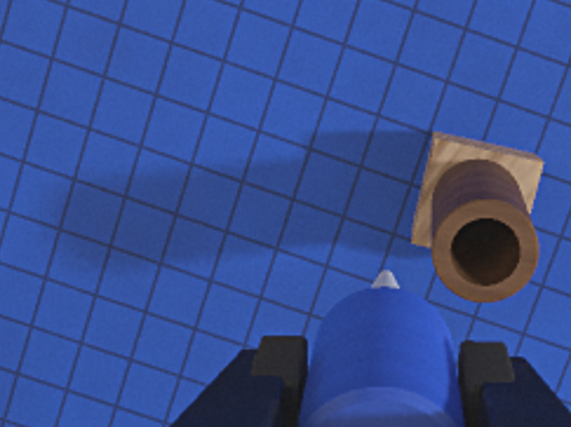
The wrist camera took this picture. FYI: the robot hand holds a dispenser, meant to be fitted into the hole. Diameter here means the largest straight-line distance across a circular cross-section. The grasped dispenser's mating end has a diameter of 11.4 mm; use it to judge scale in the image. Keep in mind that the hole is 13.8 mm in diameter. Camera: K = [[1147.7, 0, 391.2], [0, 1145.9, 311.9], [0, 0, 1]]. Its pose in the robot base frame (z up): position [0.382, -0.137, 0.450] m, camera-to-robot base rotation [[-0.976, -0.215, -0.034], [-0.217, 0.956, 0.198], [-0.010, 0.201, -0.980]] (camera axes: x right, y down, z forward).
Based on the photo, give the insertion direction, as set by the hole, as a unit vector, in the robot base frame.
[0.00, -0.11, -0.99]
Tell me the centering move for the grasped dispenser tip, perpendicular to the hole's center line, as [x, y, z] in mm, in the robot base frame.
[-19.1, 3.3, -0.4]
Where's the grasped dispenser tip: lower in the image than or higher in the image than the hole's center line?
Higher
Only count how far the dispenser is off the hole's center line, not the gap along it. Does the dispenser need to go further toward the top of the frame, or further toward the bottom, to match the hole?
Further toward the bottom
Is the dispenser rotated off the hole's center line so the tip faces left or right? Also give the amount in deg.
1.8° left
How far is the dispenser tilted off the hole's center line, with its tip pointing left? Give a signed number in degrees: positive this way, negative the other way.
1.8
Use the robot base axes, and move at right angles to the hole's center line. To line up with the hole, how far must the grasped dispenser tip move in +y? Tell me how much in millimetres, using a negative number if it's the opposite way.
3.3
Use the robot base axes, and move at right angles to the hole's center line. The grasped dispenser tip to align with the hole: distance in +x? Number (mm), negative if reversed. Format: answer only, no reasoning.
-19.1
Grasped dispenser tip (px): (385, 277)
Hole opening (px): (485, 252)
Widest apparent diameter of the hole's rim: 70 px
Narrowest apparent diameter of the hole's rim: 67 px
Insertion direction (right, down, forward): [0.03, -0.30, 0.95]
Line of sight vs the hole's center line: 14.8°
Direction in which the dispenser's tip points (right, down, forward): [0.00, -0.30, 0.96]
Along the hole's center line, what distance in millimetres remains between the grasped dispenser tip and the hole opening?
Can't tell exactly when looking along the axis: roughly 36 to 59 mm. A side view would help.
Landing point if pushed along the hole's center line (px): (394, 214)
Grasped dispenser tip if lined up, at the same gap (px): (497, 322)
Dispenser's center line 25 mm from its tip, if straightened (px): (378, 327)
